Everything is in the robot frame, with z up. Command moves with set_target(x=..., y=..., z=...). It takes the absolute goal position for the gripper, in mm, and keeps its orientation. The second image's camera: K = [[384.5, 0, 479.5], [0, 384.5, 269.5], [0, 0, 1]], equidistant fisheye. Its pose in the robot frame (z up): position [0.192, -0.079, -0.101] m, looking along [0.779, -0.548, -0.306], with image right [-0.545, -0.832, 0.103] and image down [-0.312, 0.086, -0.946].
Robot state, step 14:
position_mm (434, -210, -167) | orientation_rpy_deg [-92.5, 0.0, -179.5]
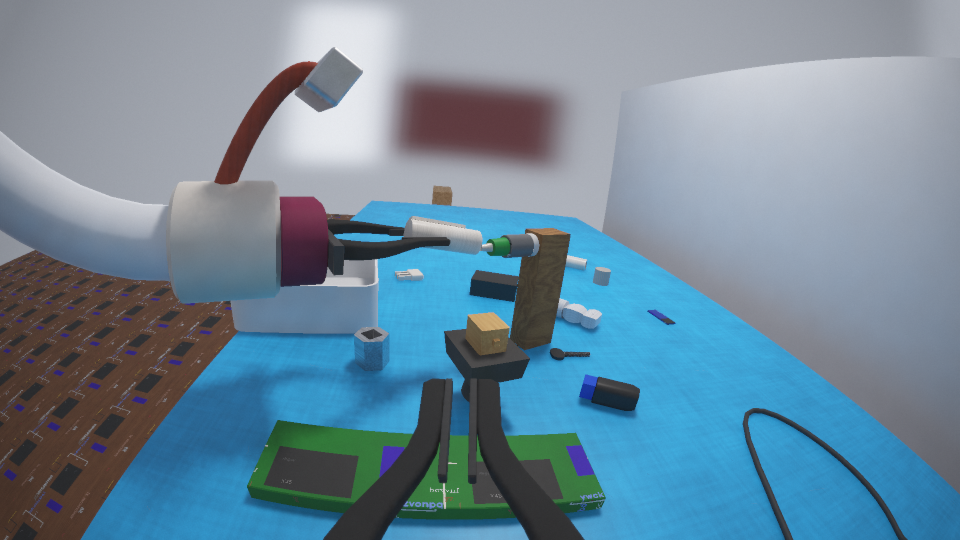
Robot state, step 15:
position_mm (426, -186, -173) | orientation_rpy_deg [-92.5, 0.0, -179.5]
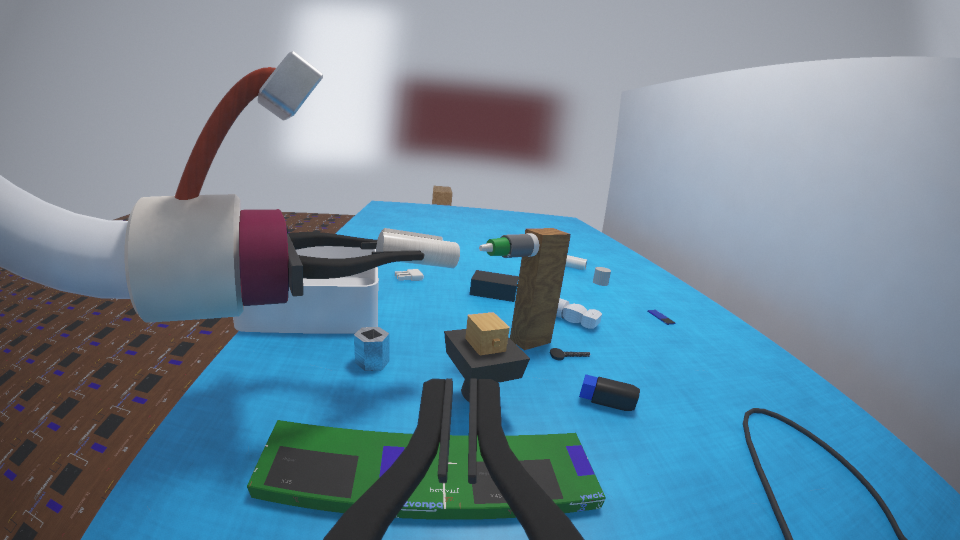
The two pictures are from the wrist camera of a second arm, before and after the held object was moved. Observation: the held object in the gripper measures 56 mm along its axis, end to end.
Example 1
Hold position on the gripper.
set_target(x=426, y=-186, z=-173)
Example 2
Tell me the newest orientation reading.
[-92.5, 0.0, -179.5]
